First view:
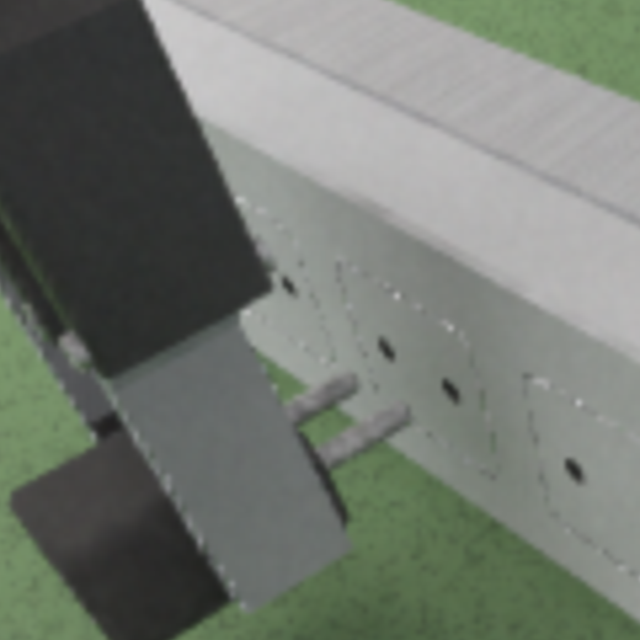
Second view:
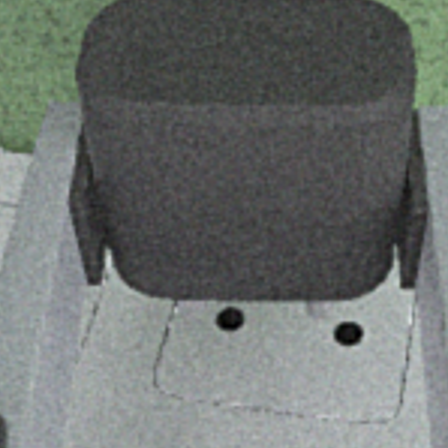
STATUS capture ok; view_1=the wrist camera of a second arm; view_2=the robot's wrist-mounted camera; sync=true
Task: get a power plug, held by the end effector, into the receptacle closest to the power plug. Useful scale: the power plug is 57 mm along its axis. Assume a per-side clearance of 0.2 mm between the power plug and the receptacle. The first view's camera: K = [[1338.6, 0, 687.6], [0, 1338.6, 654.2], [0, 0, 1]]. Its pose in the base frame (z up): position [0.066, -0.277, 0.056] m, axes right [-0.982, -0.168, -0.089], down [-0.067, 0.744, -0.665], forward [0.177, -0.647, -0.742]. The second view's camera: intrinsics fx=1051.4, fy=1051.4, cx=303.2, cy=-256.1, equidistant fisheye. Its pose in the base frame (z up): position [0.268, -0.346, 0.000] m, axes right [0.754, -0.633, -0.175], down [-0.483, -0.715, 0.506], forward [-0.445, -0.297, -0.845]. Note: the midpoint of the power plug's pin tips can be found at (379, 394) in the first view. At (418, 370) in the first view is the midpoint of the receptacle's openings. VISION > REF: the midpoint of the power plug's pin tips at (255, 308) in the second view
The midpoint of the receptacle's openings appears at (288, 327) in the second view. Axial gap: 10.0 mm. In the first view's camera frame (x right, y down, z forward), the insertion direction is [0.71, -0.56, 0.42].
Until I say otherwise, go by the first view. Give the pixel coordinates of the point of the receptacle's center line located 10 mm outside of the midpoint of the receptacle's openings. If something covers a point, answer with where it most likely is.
(370, 398)

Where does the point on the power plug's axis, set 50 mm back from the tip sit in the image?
(107, 555)

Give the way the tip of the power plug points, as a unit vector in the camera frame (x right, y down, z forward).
[0.76, -0.56, 0.34]

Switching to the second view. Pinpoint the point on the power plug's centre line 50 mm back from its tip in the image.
(247, 88)

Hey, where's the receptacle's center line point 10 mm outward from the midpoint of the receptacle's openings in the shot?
(283, 297)

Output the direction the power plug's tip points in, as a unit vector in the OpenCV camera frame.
[-0.01, 0.88, 0.47]

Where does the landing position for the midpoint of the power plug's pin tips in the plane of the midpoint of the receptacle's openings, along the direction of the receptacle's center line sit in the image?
(262, 337)

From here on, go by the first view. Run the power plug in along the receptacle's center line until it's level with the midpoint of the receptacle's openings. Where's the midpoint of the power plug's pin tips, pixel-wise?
(427, 366)

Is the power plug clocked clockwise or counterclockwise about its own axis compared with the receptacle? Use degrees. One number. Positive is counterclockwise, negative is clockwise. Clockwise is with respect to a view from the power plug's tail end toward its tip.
+10.7

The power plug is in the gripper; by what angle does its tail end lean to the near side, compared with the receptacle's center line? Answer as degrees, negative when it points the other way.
-5.0

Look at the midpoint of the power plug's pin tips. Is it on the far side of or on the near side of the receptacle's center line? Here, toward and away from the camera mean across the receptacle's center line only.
near side

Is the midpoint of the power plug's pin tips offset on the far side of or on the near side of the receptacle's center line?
near side

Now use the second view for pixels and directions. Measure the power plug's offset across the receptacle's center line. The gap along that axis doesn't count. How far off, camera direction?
1.0 mm too close to the camera.

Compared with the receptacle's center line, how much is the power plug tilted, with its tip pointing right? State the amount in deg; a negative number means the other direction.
-4.9
